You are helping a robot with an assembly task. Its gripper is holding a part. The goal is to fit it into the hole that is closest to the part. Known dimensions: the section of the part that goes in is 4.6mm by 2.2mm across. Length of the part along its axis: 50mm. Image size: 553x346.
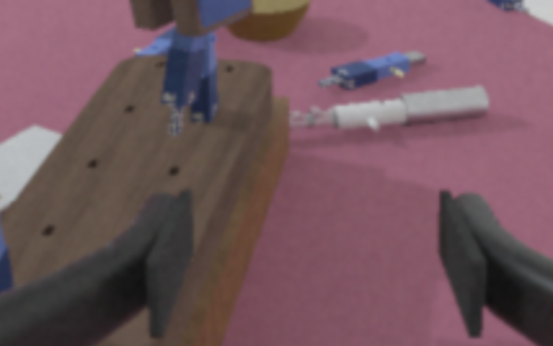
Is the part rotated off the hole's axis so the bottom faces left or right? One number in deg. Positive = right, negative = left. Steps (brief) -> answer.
Bottom at (174, 134)
20 mm back along its center line: (185, 59)
If it were straight, that would be at (171, 63)
The difference has a component of 13.7 px right
At about 3.96 px/mm, that's 13.7 / 3.96 = 3.5 mm
Its top leans asin(3.5 / 20) = 10° that way, so its bottom points left
Answer: -10
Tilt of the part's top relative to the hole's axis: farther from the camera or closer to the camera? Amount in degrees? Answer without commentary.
Farther, 10 degrees
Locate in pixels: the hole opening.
(174, 170)
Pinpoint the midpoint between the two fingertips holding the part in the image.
(194, 19)
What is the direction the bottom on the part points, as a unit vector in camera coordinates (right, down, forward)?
[-0.17, 0.92, 0.34]
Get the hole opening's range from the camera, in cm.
27.8 cm
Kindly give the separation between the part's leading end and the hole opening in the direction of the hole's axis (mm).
10.0 mm
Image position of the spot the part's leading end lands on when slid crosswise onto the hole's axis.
(172, 136)
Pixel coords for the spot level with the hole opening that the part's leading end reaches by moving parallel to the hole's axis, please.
(176, 168)
